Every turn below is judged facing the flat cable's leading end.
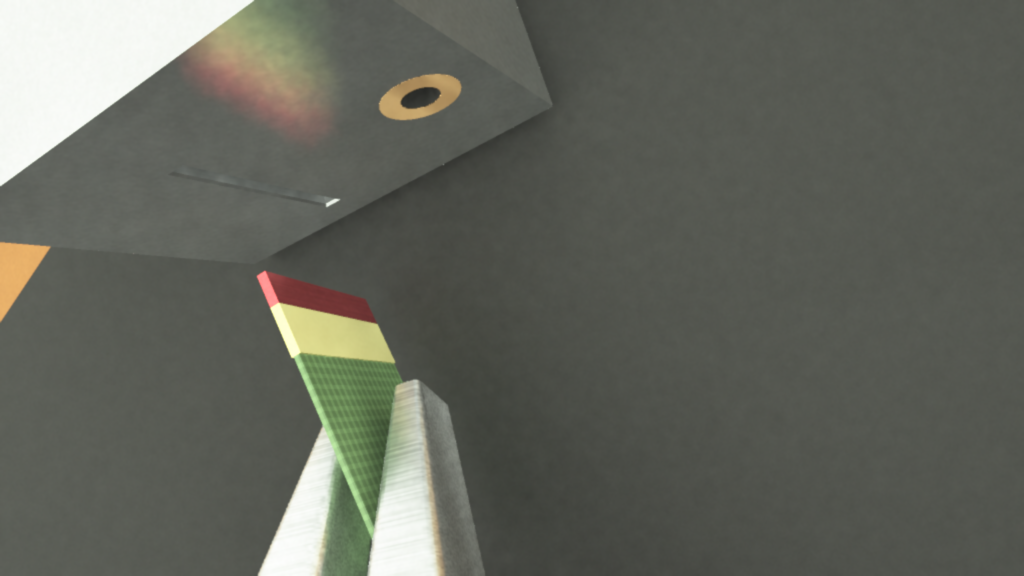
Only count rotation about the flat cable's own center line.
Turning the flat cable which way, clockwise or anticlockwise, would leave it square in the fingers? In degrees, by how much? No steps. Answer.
8° clockwise
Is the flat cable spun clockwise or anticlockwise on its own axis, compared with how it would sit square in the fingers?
anticlockwise
